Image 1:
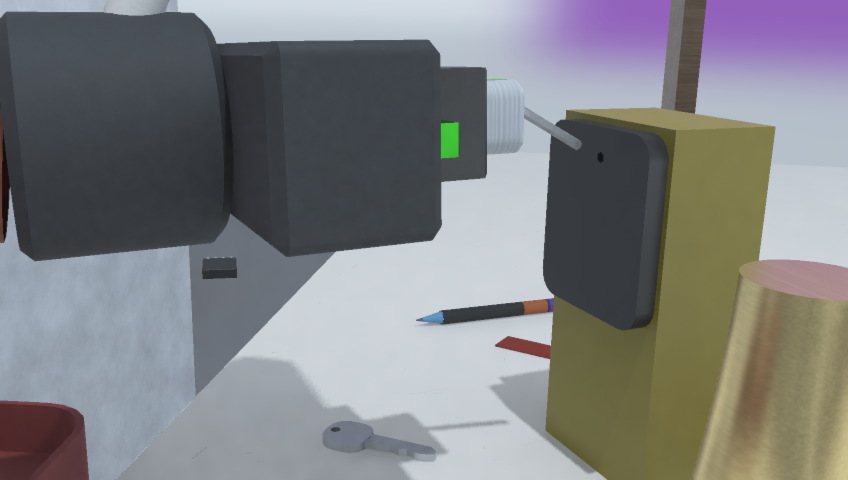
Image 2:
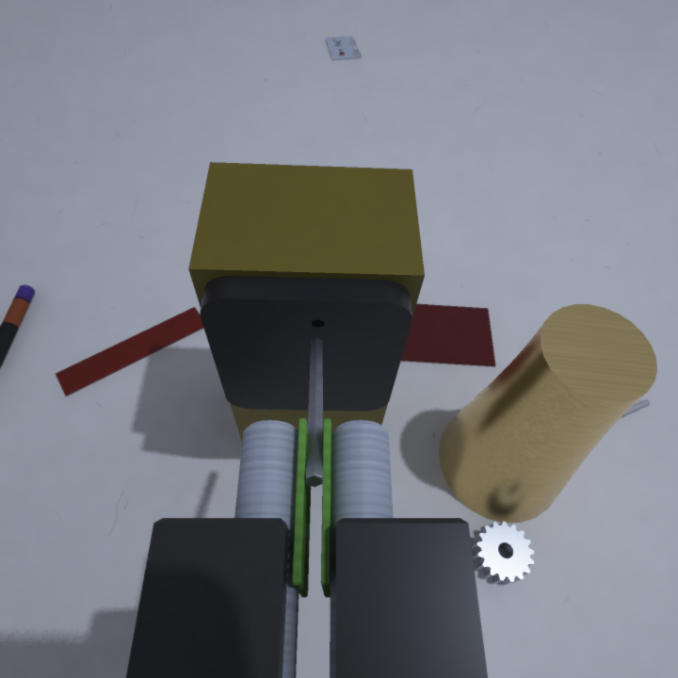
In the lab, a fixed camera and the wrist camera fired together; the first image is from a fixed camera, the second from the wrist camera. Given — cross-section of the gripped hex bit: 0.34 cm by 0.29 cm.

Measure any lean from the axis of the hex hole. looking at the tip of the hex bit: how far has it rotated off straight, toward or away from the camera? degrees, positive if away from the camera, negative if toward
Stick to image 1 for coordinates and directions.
+6°
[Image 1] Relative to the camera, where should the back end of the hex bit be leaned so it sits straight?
Away from the camera
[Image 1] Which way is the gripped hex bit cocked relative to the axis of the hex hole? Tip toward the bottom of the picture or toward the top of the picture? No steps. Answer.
Down
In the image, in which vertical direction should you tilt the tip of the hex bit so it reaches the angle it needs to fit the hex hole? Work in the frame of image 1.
Up
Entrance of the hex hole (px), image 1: [600, 157]
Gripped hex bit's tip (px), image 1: [579, 145]
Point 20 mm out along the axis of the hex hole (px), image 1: [550, 160]
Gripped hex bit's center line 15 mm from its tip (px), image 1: [546, 125]
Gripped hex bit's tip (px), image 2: [316, 343]
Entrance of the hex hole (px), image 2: [317, 323]
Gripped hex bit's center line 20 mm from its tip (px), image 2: [316, 388]
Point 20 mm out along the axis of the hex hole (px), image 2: [316, 389]
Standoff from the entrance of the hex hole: 8.9 mm
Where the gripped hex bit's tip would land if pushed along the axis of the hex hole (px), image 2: [317, 314]
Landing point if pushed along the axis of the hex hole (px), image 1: [601, 144]
